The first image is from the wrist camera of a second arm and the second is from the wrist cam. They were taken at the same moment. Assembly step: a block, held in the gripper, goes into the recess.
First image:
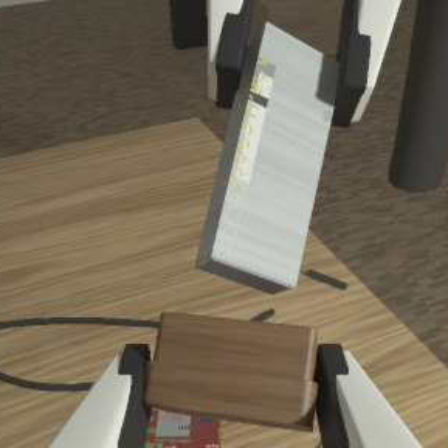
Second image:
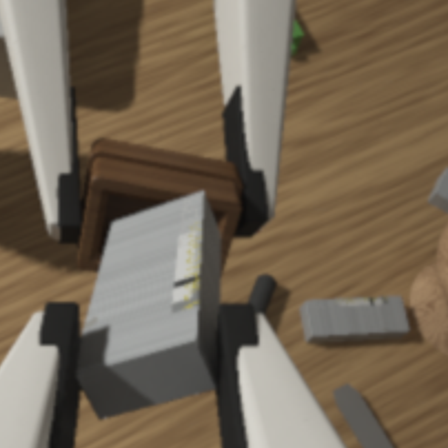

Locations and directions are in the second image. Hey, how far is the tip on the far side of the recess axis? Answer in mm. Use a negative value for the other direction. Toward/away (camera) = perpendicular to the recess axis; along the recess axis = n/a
-9
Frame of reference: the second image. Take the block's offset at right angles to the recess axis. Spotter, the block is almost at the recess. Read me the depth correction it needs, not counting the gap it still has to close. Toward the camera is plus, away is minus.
-9 mm
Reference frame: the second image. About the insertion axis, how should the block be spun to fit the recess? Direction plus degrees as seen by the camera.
CW 33°
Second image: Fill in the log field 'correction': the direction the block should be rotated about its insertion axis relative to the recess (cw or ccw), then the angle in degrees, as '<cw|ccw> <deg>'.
cw 33
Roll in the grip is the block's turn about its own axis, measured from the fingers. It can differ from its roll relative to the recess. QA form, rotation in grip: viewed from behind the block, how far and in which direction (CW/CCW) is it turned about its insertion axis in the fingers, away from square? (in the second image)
22° CCW
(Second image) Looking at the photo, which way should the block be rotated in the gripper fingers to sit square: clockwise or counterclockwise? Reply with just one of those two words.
clockwise
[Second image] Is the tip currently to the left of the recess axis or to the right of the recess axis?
Right
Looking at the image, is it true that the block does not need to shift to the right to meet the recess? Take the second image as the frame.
Yes
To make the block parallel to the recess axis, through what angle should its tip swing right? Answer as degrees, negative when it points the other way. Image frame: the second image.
-4
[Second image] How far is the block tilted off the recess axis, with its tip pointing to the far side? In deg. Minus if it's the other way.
1
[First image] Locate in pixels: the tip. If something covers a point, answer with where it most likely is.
(244,278)
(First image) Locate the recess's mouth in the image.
(243,331)
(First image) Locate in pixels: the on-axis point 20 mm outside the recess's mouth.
(254,261)
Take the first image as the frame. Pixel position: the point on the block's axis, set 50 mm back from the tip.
(283,102)
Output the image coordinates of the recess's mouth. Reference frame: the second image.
(157,237)
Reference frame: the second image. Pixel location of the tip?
(166,227)
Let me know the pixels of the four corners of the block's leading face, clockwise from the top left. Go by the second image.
(115,222), (202,192), (217,231), (132,259)
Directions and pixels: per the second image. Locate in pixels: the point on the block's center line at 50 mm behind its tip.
(151,338)
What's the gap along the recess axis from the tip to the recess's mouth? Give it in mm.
12 mm
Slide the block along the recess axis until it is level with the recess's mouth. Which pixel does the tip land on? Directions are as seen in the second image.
(165,206)
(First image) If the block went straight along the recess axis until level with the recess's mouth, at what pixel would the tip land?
(237,323)
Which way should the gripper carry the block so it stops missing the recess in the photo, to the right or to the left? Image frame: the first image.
It should carry it to the right.
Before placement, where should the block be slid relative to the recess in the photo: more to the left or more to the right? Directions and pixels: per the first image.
It should be slid more to the right.
